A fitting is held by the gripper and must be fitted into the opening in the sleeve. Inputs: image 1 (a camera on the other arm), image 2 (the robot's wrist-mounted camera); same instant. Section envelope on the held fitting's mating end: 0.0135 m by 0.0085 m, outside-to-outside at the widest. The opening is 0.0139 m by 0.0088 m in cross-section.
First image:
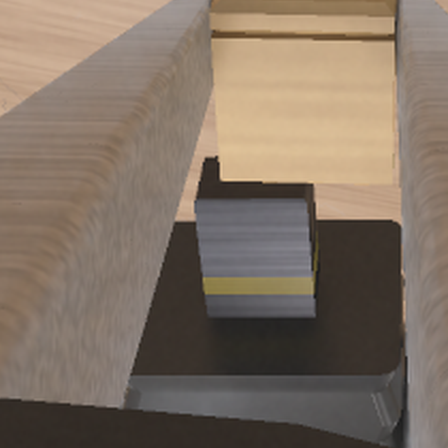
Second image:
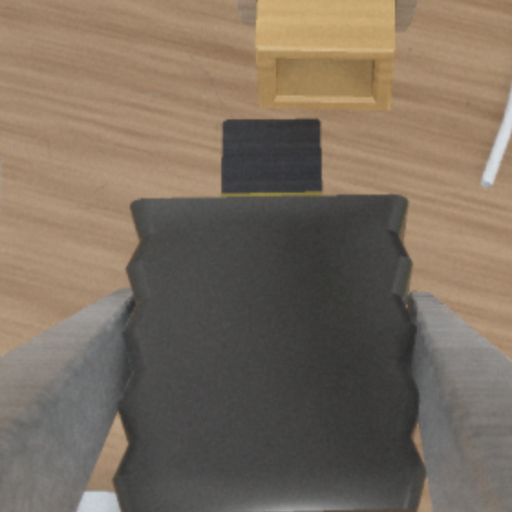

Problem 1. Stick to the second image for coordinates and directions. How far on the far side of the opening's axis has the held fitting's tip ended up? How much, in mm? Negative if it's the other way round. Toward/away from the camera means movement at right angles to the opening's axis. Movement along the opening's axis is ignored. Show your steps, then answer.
The second image: tip at [272, 136], opening at [325, 81]
The first image: tip at [253, 176], opening at [311, 144]
Let g be the gap along the axis, d the offset away from the second image's camera, and s the offset to the right in the second image
s ≈ -7.2 mm
In the second image it looks 7.8 mm out along the axis: 0.8 g + 0.6 d + 0.02 s = 7.8
In the first image it looks 3.7 mm out along the axis: 0.77 g - 0.63 d + 0.03 s = 3.7
Solving: g = 7.6 mm, d = 3.1 mm
Answer: 3.1
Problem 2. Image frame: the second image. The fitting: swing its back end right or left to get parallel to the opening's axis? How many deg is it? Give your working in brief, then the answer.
Tip at [272, 136]
50 mm back along its center line: [274, 476]
If it were straight, that would be at [258, 478]
The difference has a component of 15.7 px right
At about 8.27 px/mm, that's 15.7 / 8.27 = 1.9 mm
Its back end leans asin(1.9 / 50) = 2° that way, so its tip points left
Answer: Left, 2 degrees
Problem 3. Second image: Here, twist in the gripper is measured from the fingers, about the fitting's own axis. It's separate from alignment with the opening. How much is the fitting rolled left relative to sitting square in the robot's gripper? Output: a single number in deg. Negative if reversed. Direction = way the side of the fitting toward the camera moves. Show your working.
Across its tip, its midline runs from [227, 136] to [318, 135]
Square in the fingers, that would run from [227, 136] to [318, 135]
So it's rolled about 0°
Answer: 0
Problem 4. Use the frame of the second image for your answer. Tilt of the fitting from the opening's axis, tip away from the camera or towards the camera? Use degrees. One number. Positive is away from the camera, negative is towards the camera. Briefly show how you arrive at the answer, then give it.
If it were straight, the fitting would be seen about 56° from end-on
It's seen about 55° from end-on
Its back end leans 56 - 55 = 1° towards the camera, so its tip points away from the camera
Answer: 1
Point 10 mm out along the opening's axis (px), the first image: [312, 209]
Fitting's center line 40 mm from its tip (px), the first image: [276, 408]
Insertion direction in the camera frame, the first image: [0.01, -0.86, -0.51]
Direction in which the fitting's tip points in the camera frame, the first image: [-0.03, -0.87, -0.49]
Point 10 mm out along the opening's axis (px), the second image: [324, 139]
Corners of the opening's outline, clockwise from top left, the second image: [275, 60], [375, 62], [372, 100], [277, 98]
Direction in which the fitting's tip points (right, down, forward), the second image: [-0.04, -0.88, 0.48]
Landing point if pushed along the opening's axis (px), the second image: [274, 92]
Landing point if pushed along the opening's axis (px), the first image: [251, 127]
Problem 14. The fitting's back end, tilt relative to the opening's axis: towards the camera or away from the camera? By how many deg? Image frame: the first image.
Towards, 1 degree
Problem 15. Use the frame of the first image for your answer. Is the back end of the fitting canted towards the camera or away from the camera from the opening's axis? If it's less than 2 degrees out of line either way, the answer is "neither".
neither
